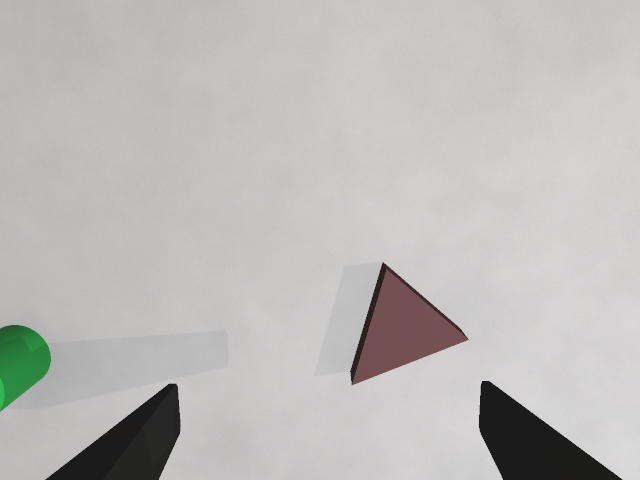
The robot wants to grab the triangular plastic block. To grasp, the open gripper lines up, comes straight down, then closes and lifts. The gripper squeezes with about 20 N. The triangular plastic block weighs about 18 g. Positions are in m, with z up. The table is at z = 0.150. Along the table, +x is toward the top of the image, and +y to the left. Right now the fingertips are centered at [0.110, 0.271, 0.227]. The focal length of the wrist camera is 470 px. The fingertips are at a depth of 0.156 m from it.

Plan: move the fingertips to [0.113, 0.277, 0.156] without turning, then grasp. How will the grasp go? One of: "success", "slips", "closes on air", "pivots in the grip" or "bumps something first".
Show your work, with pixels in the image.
Open fingertips: [211, 322] and [419, 320]
Their height above the table: 0.006 m
Way in: a finger hits the triangular plastic block at [426, 311].
Answer: bumps something first

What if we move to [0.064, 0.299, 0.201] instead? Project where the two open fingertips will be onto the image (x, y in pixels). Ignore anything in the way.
[138, 473] and [383, 472]

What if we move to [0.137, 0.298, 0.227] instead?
[93, 329] and [401, 326]
